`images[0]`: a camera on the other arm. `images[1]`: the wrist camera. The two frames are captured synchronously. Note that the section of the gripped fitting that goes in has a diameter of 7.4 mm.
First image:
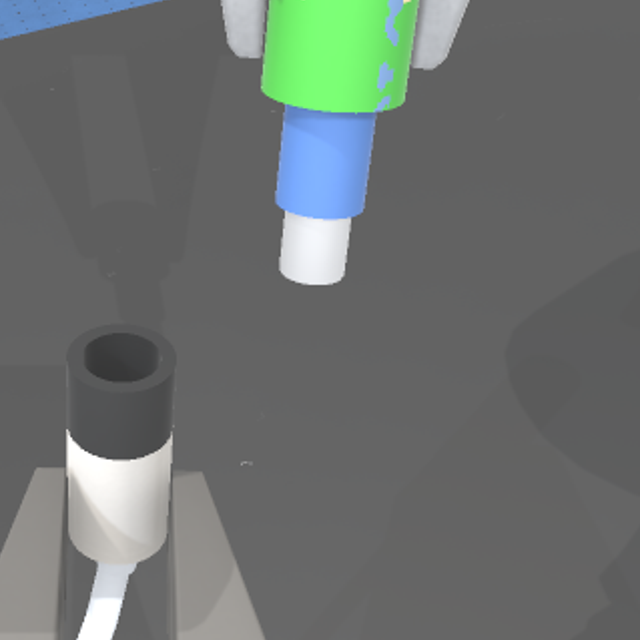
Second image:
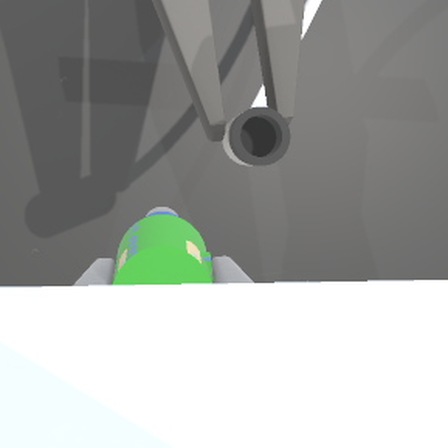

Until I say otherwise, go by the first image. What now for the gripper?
Tilt the gripped fitting's back end 11 degrees toward the viewer, pivoting on its tip. Move the gripped fitting 20.1 mm to the left and 17.1 mm toward the viewer. Then push it straight in.
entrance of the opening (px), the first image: (121, 357)
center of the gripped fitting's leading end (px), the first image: (311, 272)
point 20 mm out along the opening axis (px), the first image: (125, 195)
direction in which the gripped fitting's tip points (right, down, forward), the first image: [-0.04, 0.91, 0.41]
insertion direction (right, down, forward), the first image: [-0.01, 0.81, 0.58]
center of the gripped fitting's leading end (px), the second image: (161, 225)
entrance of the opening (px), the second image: (261, 135)
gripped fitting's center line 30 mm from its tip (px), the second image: (162, 277)
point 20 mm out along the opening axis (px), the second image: (275, 132)
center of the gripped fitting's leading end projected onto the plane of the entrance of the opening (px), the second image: (161, 224)
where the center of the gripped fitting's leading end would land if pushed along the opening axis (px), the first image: (310, 280)
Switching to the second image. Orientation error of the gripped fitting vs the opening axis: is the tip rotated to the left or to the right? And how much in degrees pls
0 degrees
